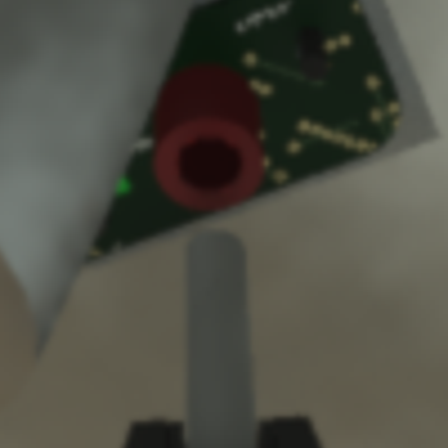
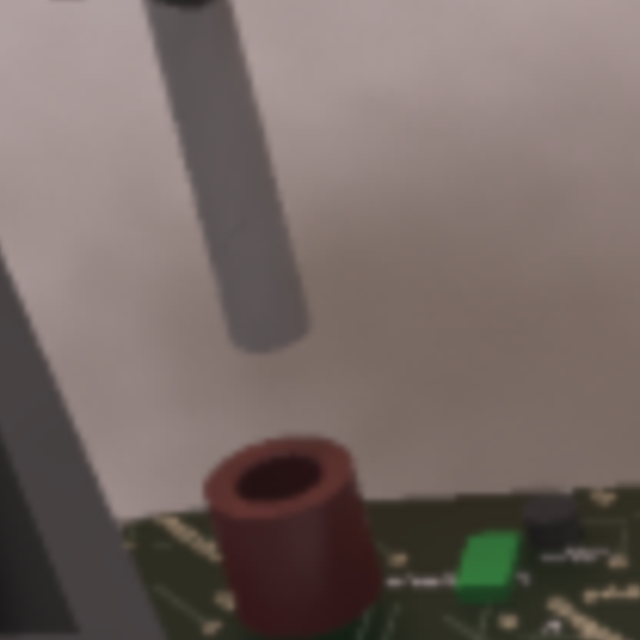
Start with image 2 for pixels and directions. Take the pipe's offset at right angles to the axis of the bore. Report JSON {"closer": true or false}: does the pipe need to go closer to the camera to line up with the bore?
{"closer": true}
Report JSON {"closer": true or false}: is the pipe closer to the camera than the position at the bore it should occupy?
{"closer": false}
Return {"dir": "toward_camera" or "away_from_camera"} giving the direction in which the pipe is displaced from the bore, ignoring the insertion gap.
{"dir": "away_from_camera"}
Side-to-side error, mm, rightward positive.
3 mm
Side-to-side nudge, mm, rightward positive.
-3 mm
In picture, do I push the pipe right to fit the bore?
No
